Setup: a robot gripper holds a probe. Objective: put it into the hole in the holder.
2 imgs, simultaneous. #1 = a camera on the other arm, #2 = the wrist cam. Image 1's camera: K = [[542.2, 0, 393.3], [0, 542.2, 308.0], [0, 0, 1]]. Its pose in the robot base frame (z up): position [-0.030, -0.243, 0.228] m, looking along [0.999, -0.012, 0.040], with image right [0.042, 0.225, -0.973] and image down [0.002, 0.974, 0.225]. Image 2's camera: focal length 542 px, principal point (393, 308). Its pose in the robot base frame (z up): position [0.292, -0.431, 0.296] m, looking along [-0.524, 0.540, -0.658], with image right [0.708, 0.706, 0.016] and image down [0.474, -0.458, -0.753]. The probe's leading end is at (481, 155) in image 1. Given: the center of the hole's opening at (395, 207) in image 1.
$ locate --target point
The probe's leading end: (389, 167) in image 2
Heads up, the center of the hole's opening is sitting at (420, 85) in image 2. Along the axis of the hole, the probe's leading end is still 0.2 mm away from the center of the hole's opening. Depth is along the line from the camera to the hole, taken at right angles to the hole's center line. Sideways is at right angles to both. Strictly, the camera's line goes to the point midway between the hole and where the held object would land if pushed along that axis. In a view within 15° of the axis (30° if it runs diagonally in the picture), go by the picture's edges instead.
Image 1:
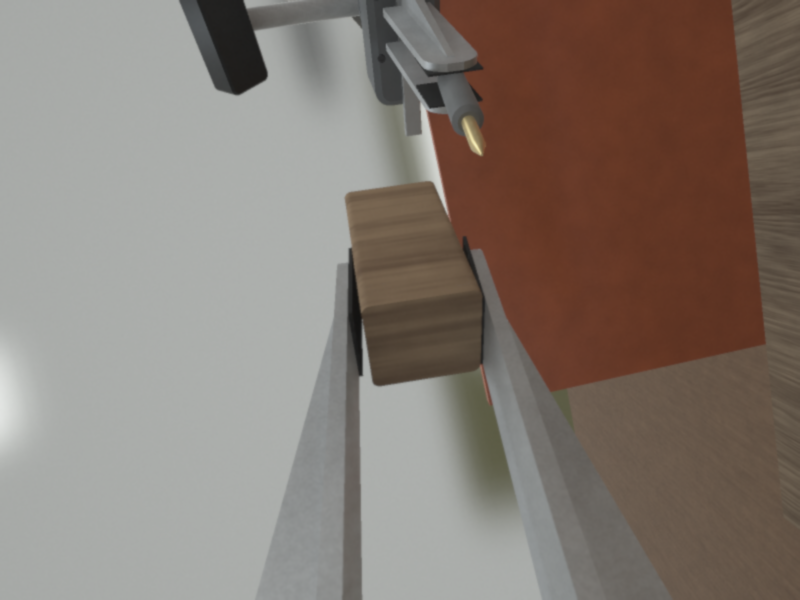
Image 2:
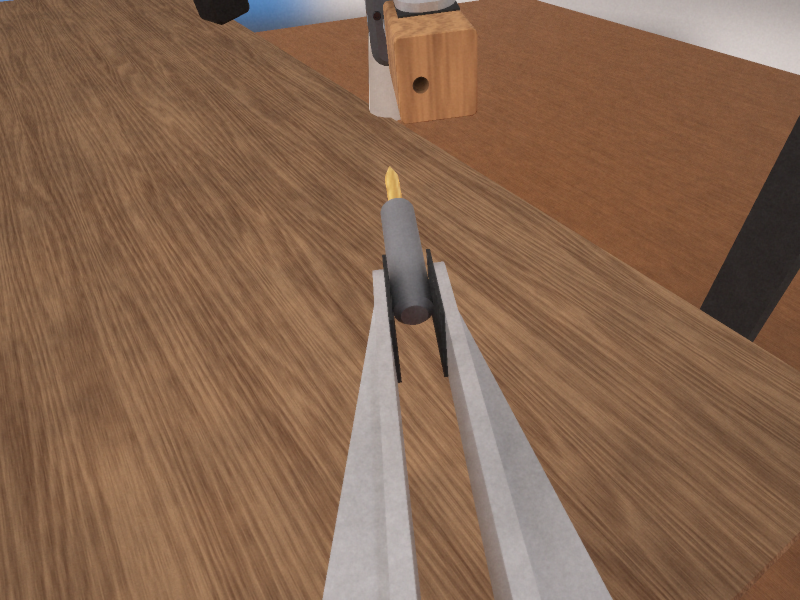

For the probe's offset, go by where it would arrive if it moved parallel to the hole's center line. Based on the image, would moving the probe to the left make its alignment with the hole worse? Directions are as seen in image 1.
No

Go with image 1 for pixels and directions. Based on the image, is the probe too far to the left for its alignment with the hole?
No

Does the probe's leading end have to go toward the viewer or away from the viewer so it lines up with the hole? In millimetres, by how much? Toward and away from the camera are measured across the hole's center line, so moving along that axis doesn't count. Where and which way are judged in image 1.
3.6 mm away

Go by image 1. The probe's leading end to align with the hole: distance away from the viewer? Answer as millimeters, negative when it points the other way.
3.6

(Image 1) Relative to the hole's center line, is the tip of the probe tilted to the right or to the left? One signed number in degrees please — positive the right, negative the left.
-5

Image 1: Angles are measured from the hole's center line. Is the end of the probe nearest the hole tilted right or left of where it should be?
left
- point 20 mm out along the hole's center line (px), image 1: (388, 181)
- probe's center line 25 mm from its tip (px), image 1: (470, 126)
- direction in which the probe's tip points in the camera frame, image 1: [0.05, 0.63, -0.77]
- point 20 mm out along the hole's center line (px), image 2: (427, 104)
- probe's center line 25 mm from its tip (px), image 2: (395, 202)
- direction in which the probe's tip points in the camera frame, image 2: [-0.09, -0.71, 0.70]
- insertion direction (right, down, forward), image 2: [-0.08, -0.64, 0.76]
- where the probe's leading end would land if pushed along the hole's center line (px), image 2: (389, 166)
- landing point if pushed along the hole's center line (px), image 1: (482, 155)

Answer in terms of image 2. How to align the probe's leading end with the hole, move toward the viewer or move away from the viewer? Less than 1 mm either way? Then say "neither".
toward

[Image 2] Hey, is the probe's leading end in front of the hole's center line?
no
